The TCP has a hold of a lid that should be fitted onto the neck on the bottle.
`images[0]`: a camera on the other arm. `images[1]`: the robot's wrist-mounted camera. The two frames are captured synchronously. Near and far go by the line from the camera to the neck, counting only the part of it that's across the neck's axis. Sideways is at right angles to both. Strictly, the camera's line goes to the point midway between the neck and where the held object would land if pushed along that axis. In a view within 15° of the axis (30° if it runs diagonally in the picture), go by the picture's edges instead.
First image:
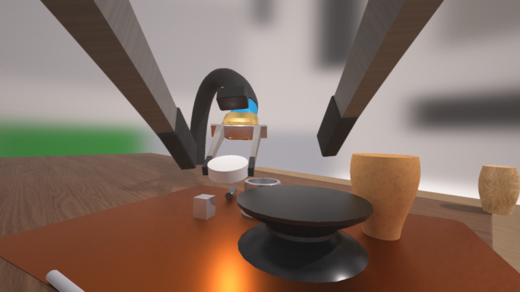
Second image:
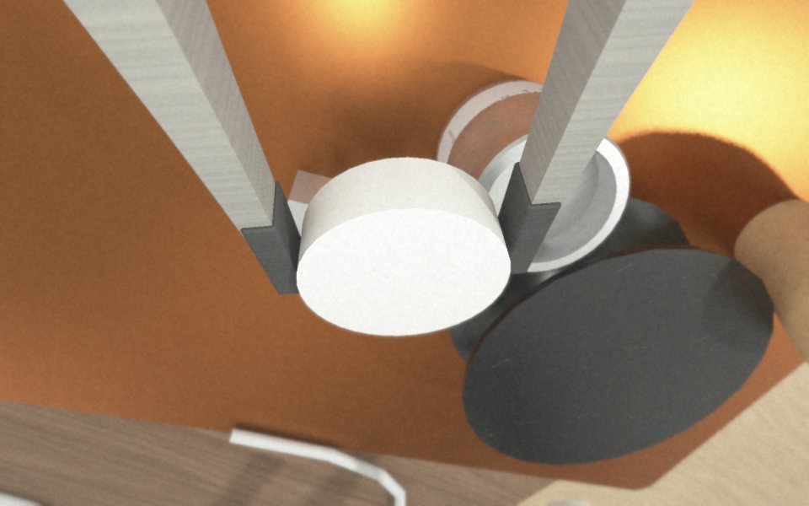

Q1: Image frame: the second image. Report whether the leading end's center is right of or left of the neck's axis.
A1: left
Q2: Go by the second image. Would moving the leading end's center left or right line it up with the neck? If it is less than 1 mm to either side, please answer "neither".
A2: right
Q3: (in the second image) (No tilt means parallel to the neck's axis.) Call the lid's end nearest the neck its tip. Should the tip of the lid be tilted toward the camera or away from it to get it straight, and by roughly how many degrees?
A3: Away from the camera, 15°
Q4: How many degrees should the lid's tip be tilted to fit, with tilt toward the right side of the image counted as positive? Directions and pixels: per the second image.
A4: -9°
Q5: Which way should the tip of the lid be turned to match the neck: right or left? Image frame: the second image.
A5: Left
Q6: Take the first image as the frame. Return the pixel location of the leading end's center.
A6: [228, 174]
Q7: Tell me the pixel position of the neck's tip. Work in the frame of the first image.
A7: [262, 180]
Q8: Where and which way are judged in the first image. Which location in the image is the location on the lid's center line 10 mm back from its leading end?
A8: [228, 167]
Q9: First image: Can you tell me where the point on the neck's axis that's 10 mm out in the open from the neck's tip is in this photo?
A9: [262, 173]
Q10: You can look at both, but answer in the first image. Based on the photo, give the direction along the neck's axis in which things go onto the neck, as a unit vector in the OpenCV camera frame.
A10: [-0.02, 1.00, 0.04]
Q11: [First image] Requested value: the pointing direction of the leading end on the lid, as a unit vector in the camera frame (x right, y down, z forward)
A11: [0.02, 0.94, 0.33]
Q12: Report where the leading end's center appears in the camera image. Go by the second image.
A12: [400, 234]
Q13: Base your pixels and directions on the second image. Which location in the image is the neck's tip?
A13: [550, 207]
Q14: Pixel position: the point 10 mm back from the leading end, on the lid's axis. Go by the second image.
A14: [402, 263]
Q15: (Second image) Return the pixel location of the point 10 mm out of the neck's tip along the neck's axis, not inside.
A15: [564, 224]
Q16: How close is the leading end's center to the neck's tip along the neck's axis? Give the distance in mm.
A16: 7.6 mm
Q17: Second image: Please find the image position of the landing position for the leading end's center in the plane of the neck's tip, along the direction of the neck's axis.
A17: [398, 220]
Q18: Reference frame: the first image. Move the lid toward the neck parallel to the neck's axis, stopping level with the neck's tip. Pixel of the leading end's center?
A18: [228, 180]
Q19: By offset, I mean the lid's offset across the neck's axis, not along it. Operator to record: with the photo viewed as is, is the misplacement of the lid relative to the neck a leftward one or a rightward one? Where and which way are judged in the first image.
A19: Leftward
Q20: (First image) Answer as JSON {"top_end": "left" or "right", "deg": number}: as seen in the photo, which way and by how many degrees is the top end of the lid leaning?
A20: {"top_end": "left", "deg": 3}
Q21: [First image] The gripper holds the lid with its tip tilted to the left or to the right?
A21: The tip is tilted to the right.
